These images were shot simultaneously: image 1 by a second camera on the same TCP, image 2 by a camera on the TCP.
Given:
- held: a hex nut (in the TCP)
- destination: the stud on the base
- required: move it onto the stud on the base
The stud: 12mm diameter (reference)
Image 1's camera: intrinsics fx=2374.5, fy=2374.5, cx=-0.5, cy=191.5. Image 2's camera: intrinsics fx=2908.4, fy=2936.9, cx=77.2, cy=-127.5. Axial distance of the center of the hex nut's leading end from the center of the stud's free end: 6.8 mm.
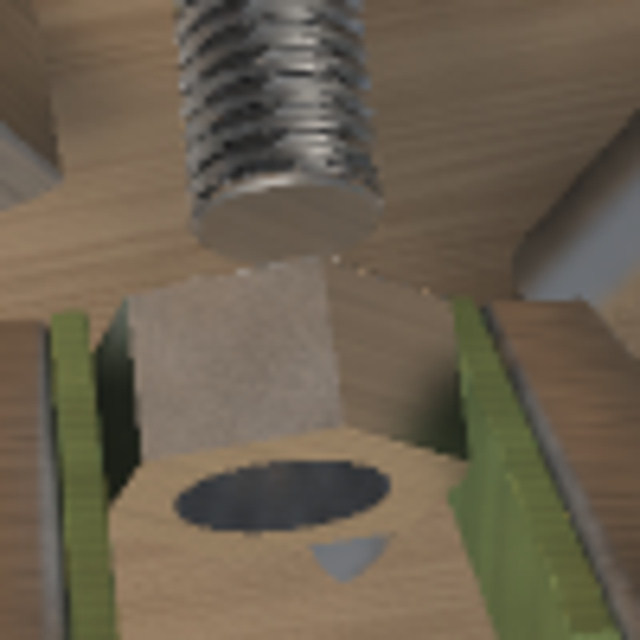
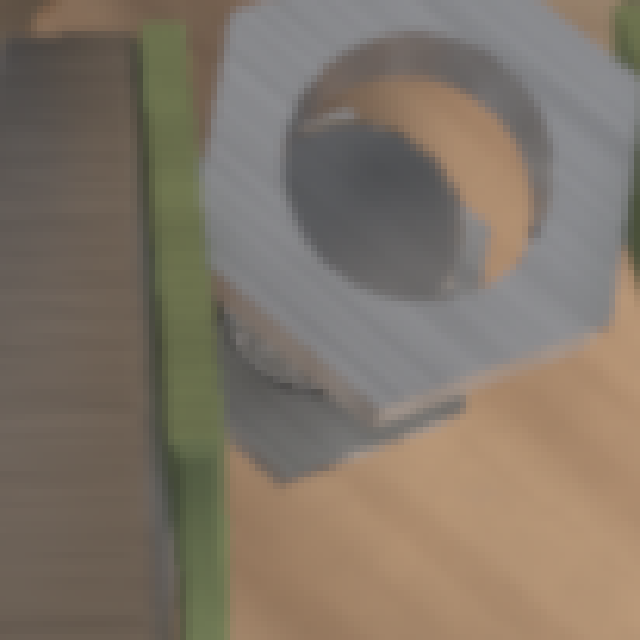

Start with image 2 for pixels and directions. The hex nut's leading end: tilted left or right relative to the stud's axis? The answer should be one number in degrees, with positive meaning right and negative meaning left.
2
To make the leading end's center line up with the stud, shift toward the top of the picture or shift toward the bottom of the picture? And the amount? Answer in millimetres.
0.4 mm down
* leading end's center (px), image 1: (262, 332)
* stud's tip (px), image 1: (288, 225)
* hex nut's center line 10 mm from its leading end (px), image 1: (282, 494)
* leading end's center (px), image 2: (404, 201)
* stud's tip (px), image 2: (351, 229)
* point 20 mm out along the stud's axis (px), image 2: (386, 166)
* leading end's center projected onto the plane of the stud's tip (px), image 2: (391, 221)
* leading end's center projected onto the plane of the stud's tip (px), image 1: (252, 229)
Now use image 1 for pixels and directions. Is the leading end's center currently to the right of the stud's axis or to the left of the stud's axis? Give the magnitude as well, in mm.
2.1 mm left
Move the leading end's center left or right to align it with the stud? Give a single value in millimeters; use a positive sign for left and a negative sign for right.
-2.1
